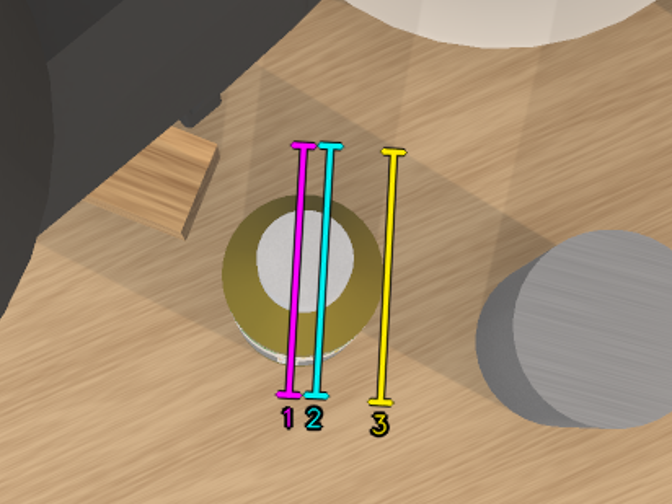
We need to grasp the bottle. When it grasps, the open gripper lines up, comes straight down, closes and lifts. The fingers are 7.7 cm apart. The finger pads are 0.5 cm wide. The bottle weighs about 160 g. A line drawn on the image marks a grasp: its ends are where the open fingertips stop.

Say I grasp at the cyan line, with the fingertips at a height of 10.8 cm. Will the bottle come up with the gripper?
Yes
